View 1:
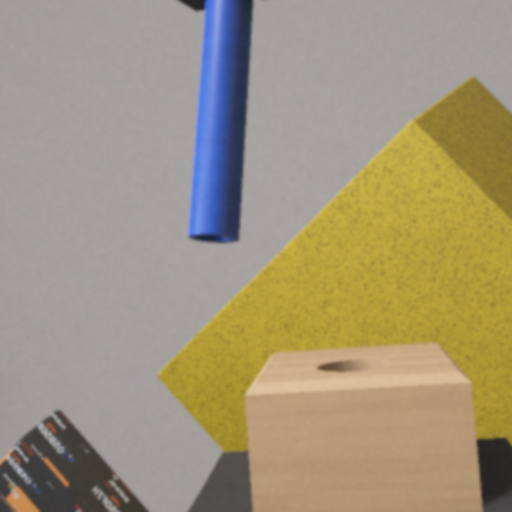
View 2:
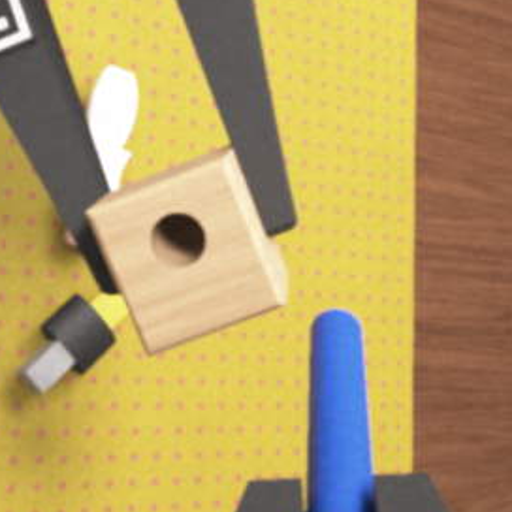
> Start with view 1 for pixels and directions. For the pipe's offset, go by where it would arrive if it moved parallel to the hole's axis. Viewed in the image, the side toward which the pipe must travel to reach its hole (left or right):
Right
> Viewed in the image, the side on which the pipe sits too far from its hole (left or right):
Left
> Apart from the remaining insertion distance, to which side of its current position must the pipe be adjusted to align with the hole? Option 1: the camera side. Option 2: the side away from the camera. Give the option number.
1
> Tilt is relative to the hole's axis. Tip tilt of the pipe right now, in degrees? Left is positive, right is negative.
+7°
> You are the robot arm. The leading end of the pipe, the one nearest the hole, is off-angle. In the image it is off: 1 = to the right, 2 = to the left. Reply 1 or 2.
2
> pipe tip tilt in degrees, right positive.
-7
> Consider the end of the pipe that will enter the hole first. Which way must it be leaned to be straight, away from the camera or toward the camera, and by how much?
Away from the camera, 10°
